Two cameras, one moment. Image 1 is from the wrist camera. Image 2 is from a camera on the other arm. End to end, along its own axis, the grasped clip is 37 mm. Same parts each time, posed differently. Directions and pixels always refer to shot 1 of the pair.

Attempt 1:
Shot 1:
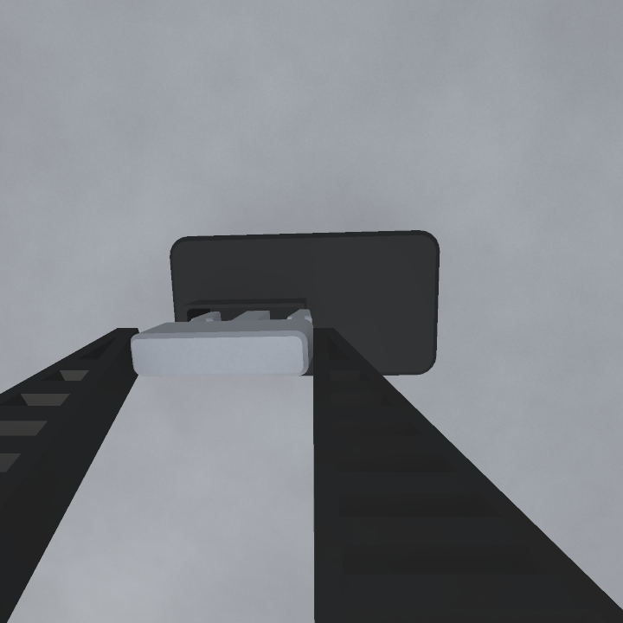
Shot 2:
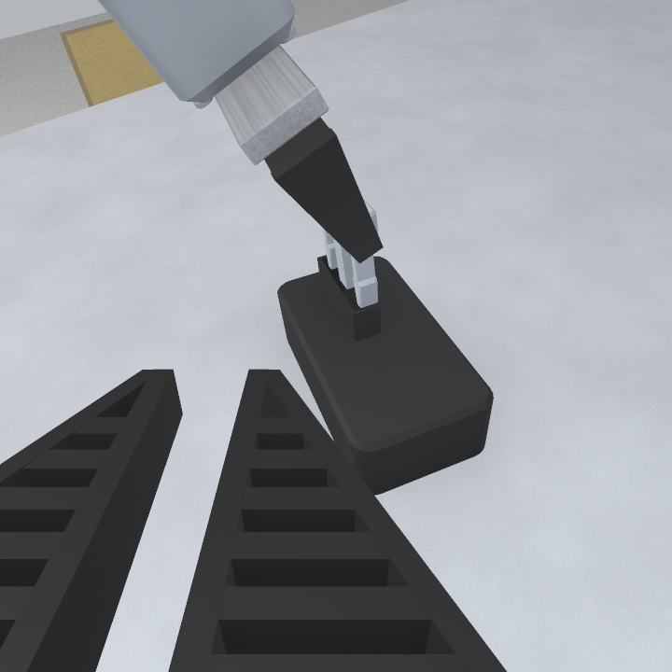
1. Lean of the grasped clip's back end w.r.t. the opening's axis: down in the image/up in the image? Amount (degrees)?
Down, 1.4°
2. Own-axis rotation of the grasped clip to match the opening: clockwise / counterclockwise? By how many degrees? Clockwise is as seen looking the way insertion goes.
Clockwise, 1.3°
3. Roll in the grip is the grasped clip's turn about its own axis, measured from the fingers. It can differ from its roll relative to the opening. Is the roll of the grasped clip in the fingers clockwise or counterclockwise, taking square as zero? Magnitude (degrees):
Counterclockwise, 2.7°
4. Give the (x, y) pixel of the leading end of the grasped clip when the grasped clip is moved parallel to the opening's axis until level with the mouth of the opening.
(261, 319)
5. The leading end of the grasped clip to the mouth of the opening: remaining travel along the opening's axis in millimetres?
2.9 mm

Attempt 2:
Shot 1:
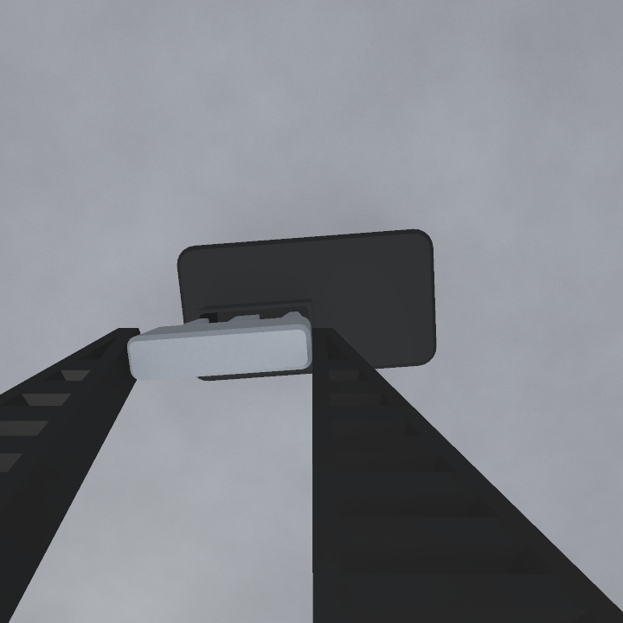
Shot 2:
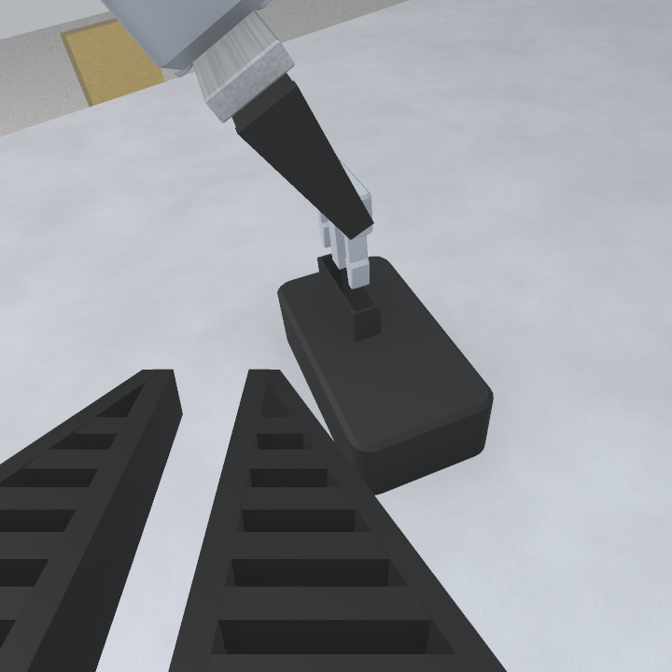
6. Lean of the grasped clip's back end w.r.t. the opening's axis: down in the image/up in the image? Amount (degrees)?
0.0°
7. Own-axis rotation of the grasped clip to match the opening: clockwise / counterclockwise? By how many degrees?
0.0°
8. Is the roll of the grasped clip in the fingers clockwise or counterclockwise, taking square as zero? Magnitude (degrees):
Counterclockwise, 4.3°
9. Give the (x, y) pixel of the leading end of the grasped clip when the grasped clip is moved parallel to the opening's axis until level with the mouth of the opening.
(253, 322)
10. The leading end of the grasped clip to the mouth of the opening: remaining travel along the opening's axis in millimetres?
8.2 mm

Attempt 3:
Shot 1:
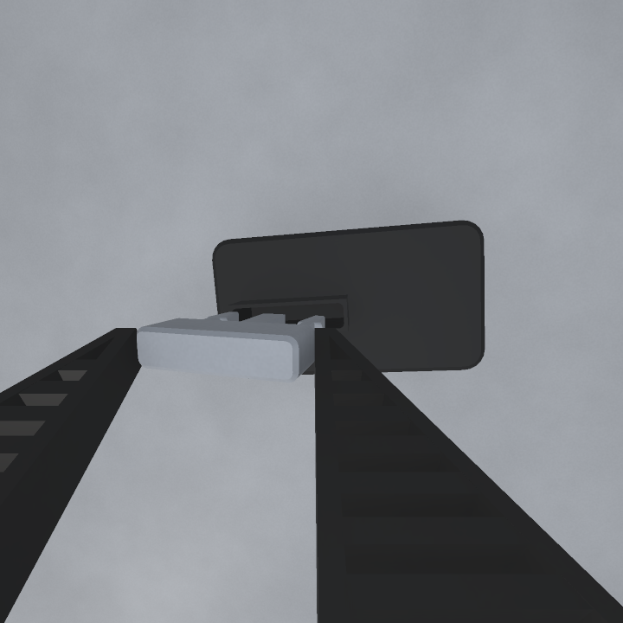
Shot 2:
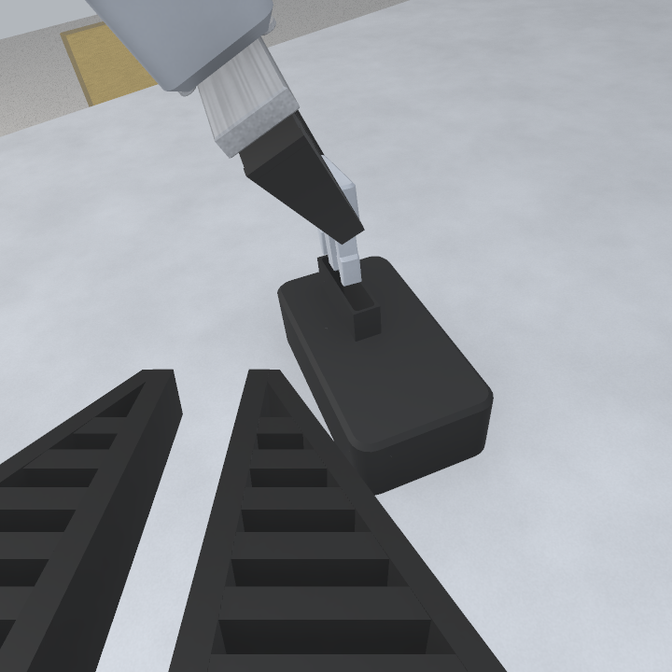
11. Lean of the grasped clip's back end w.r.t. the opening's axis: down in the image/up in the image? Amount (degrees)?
Down, 0.3°
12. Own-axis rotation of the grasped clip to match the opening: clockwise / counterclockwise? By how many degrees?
Counterclockwise, 4.0°
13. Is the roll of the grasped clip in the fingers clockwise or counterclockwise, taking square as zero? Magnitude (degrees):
Counterclockwise, 0.1°
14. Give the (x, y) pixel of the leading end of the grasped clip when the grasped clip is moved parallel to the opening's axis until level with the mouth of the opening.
(278, 321)
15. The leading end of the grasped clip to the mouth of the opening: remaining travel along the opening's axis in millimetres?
5.6 mm

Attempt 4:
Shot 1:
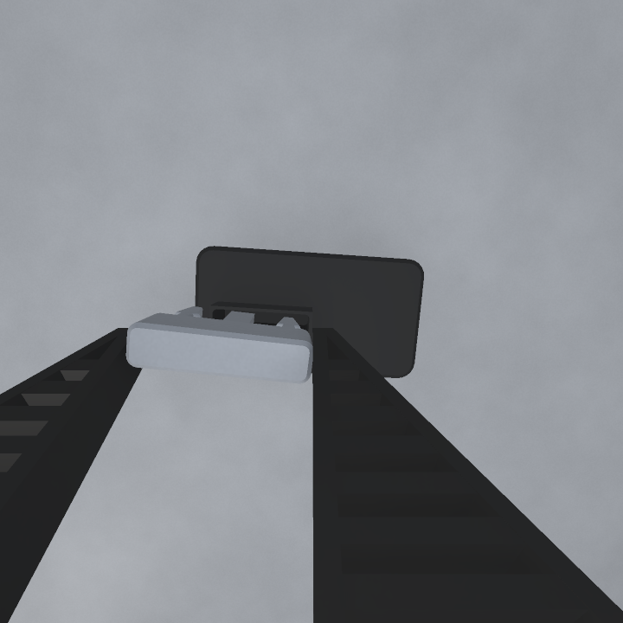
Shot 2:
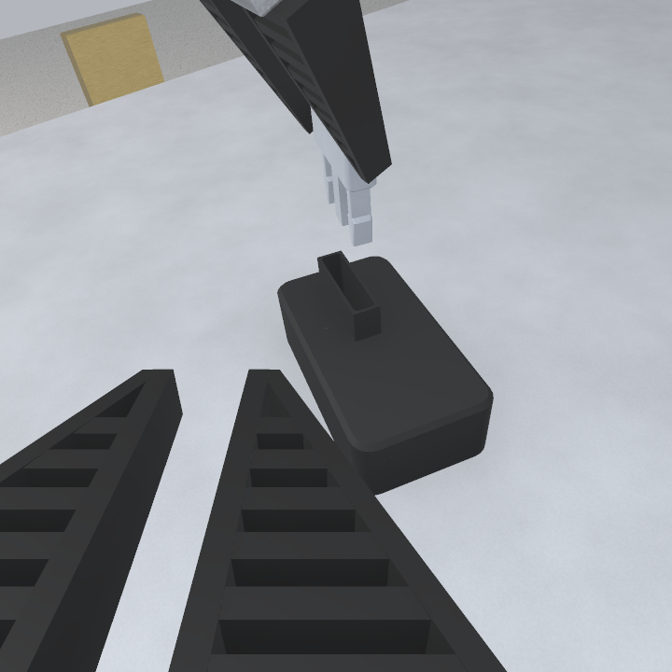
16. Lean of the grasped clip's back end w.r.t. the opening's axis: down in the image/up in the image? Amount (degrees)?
Down, 0.9°
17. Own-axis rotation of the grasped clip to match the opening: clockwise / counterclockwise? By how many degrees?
Counterclockwise, 3.5°
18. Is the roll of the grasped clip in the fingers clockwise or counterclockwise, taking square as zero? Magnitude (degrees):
Clockwise, 7.4°
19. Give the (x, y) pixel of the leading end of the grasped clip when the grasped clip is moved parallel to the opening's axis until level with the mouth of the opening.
(252, 312)
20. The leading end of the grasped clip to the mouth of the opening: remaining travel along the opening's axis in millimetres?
24.3 mm

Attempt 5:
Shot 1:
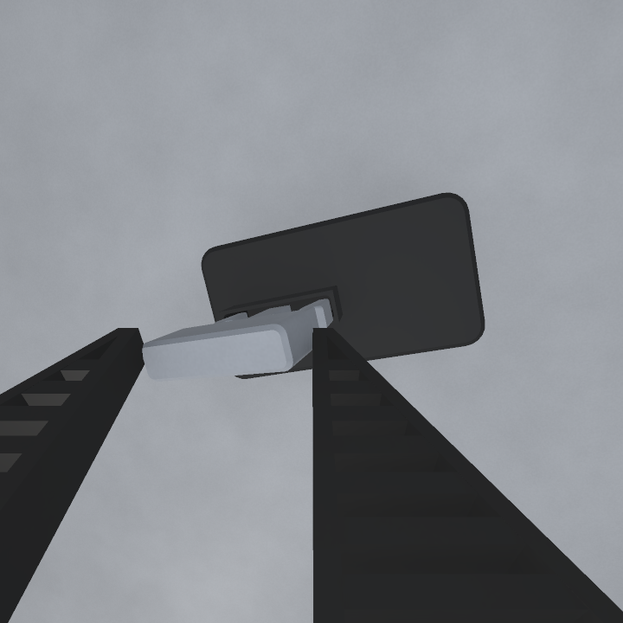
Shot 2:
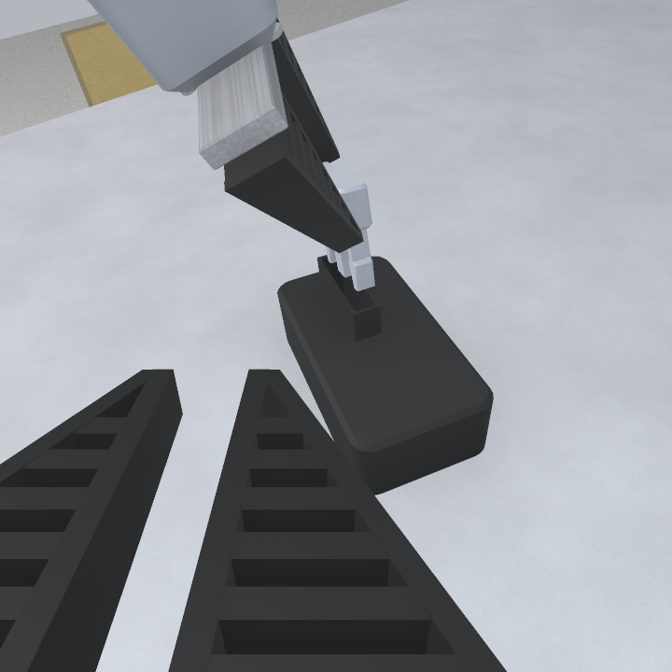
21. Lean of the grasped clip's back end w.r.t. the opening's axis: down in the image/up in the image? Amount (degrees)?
Down, 3.2°
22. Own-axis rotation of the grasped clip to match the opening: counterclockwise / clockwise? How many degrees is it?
Clockwise, 0.3°
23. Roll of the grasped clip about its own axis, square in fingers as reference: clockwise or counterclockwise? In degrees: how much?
Counterclockwise, 13.4°
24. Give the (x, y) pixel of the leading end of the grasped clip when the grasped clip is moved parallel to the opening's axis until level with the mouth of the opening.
(287, 313)
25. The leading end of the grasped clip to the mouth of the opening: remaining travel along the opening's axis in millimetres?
6.2 mm
